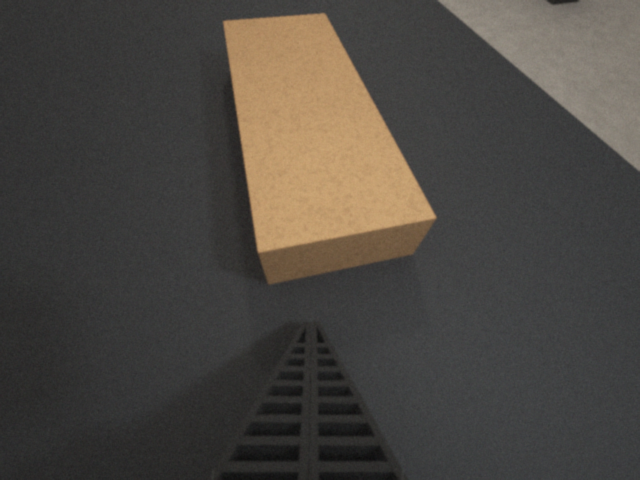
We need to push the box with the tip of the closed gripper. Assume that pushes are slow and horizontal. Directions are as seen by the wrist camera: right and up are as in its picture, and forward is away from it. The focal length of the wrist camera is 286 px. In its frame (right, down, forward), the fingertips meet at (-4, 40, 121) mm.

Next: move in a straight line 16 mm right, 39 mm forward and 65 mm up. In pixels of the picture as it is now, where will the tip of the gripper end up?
(342, 196)

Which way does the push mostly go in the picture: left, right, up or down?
up

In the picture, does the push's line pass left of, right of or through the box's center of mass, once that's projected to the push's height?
Right of it

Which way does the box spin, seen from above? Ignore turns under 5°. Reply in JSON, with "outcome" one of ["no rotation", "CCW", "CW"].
{"outcome": "CCW"}

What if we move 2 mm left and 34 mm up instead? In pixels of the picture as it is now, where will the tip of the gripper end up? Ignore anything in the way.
(306, 253)

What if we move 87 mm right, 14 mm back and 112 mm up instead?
(542, 46)

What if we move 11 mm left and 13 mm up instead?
(286, 304)
